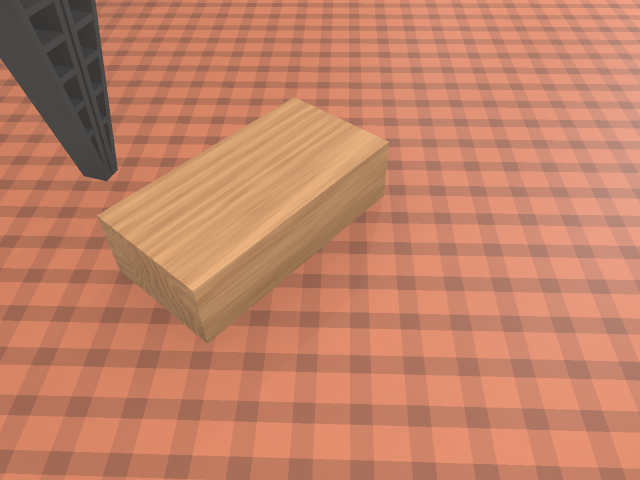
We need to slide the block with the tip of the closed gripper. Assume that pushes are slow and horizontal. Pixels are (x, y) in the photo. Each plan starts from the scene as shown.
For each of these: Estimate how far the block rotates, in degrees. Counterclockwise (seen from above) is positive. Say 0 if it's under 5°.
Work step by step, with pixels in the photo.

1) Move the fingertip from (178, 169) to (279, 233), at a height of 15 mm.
Center of mass: (256, 204)
Looking along the push, its line passes 5 mm right of the center of mass.
Pushing on the right turns it counterclockwise.
Answer: 31

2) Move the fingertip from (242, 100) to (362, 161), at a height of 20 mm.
Center of mass: (256, 204)
Looking along the push, its line passes 50 mm left of the center of mass.
Pushing on the left turns it clockwise.
Answer: -38

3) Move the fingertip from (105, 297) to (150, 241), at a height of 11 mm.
Center of mass: (256, 204)
Looking along the push, its line passes 35 mm left of the center of mass.
Pushing on the left turns it clockwise.
Answer: -11

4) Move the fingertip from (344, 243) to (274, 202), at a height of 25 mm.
Center of mass: (256, 204)
Looking along the push, its line passes 1 mm left of the center of mass.
That leaves almost no lever to turn it.
Answer: 0

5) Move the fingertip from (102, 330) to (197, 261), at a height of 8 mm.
Center of mass: (256, 204)
Looking along the push, its line passes 1 mm left of the center of mass.
That leaves almost no lever to turn it.
Answer: 0

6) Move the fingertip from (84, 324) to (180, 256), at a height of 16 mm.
Center of mass: (256, 204)
Looking along the push, its line passes 1 mm left of the center of mass.
That leaves almost no lever to turn it.
Answer: 0
